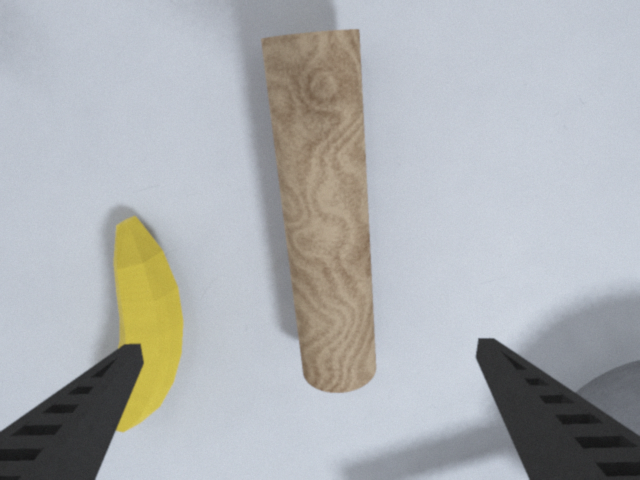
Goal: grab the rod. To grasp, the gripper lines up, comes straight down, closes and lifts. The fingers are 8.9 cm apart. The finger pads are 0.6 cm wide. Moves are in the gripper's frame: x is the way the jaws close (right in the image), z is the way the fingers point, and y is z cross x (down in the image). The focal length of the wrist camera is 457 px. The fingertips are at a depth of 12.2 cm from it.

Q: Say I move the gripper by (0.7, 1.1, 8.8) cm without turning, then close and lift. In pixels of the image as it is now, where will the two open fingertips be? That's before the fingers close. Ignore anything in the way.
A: (226, 254) and (422, 251)

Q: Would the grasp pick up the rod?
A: Yes

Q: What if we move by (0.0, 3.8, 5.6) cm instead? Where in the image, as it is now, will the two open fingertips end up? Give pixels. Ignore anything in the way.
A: (202, 348) and (418, 344)

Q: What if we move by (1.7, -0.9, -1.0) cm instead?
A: (195, 347) and (565, 341)

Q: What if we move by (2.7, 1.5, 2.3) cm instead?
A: (257, 346) and (529, 341)

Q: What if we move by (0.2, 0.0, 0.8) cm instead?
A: (158, 335) and (472, 330)

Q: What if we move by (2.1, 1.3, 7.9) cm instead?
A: (256, 267) and (459, 265)

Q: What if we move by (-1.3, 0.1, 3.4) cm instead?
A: (136, 295) and (403, 291)
